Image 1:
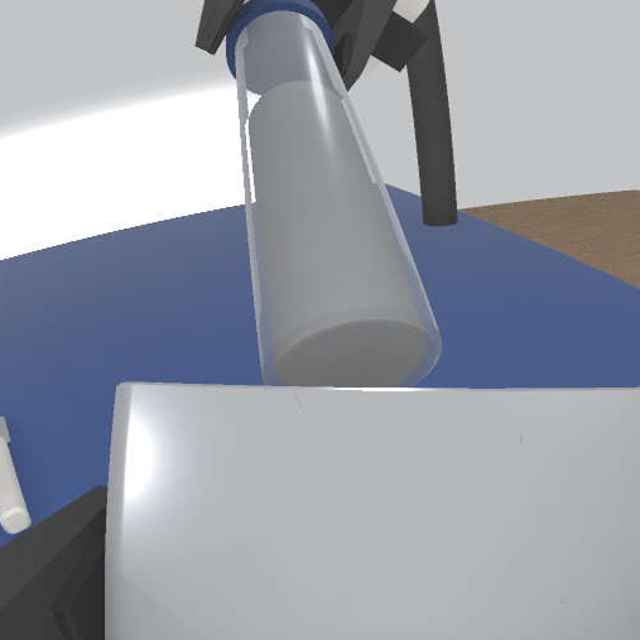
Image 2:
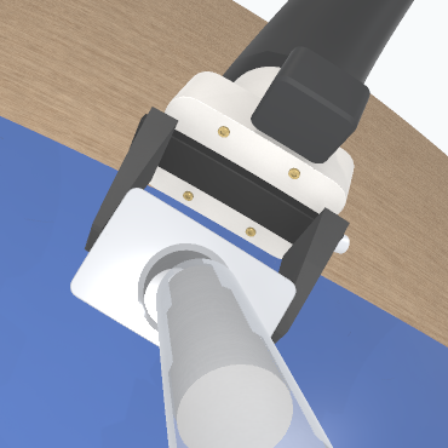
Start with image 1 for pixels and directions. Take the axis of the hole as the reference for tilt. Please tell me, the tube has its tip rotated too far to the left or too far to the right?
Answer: Too far to the right.

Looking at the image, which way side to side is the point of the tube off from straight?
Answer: Right

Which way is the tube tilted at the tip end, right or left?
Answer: Right

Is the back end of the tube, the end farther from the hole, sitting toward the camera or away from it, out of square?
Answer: Away from it

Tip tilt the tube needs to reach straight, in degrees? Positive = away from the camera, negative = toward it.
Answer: +19°

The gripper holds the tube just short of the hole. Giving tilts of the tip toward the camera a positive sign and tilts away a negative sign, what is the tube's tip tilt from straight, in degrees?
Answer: +19°

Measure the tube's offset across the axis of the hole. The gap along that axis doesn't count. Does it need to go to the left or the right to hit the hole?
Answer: right
